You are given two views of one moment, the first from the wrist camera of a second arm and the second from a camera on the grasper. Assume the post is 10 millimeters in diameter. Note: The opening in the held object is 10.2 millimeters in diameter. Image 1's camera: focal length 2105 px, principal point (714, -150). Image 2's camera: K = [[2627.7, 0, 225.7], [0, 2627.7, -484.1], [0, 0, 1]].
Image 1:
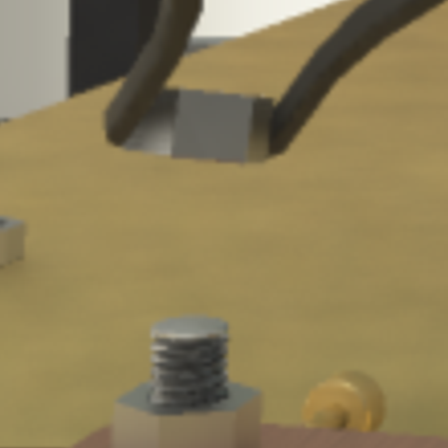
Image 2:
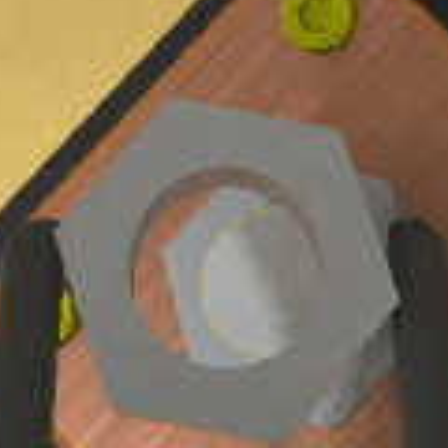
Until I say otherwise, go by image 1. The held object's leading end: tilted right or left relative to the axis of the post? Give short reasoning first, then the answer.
Leading end at (194, 157)
10 mm back along its center line: (205, 78)
If it were straight, that would be at (196, 79)
The difference has a component of 8.7 px right
At about 8.11 px/mm, that's 8.7 / 8.11 = 1.1 mm
Its back end leans asin(1.1 / 10) = 6° that way, so its leading end points left
So: left
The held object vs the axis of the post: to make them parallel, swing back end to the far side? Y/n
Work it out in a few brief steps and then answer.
If it were straight, the held object would be seen about 81° from end-on
It's seen about 88° from end-on
Its back end leans 88 - 81 = 7° to the far side, so its leading end points to the near side
So: no
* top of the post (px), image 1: (190, 324)
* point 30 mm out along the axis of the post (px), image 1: (196, 88)
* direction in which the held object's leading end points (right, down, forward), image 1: [-0.10, 0.99, -0.14]
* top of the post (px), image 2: (276, 285)
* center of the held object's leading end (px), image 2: (226, 281)
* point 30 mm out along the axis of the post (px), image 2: (201, 281)
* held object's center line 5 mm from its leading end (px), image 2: (226, 272)
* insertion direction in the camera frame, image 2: [0.15, 0.28, 0.95]
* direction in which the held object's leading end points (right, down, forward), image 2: [0.00, 0.36, 0.93]
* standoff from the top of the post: 21.2 mm
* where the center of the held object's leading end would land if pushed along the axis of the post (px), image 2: (276, 284)
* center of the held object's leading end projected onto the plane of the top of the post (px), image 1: (190, 324)
